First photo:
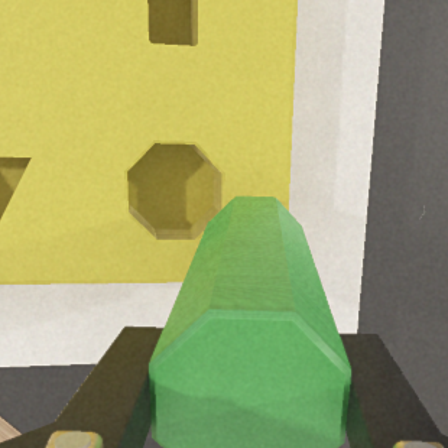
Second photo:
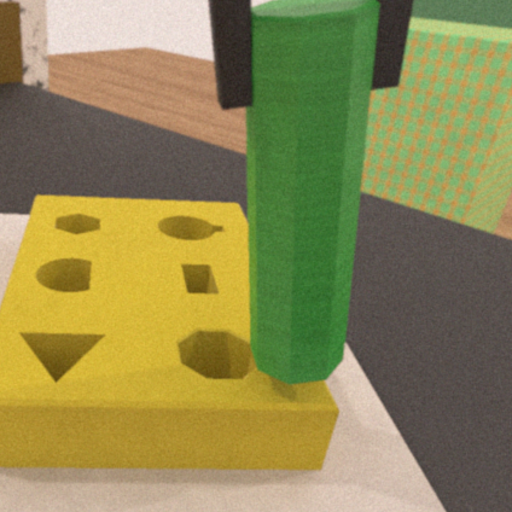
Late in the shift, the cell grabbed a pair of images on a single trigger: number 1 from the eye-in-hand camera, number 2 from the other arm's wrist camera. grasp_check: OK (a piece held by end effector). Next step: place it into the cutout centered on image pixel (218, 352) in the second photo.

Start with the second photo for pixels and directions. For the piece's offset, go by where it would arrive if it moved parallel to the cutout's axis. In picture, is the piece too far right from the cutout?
Yes
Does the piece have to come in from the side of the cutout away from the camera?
No
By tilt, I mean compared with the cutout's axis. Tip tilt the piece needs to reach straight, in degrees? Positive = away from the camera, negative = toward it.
-6°
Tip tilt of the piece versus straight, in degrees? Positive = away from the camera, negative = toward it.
+6°
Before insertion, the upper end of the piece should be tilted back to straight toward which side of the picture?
Right
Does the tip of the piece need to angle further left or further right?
Further left
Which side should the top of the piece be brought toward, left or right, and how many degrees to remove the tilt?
Right, 9°
